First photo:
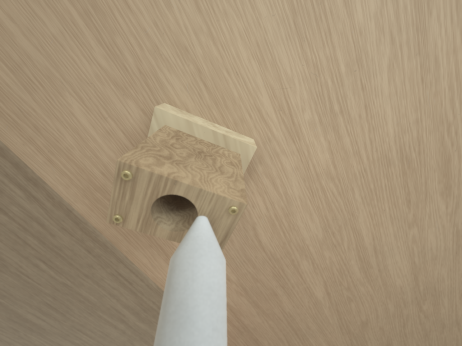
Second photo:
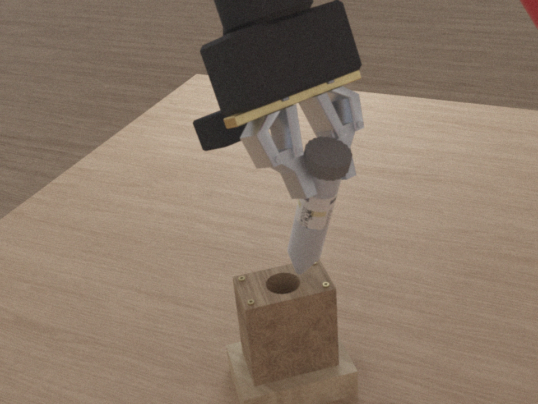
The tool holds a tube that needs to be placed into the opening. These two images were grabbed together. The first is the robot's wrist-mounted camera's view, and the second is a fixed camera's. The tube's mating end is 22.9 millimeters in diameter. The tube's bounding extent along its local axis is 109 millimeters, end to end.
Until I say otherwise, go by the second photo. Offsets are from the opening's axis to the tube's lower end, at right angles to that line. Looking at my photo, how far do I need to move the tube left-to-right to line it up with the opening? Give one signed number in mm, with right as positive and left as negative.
-11.9 mm
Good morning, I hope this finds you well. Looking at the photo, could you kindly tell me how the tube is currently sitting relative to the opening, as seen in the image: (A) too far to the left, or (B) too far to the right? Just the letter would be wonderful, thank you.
B
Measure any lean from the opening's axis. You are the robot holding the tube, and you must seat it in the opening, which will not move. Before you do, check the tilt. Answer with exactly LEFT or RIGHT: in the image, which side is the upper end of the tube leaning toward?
RIGHT
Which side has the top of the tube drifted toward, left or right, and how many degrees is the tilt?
Right, 11°
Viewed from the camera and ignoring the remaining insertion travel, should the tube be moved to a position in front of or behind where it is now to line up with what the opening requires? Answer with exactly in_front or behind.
in_front
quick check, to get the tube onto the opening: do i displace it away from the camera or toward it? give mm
toward the camera, 7.9 mm
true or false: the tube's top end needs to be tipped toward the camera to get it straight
false
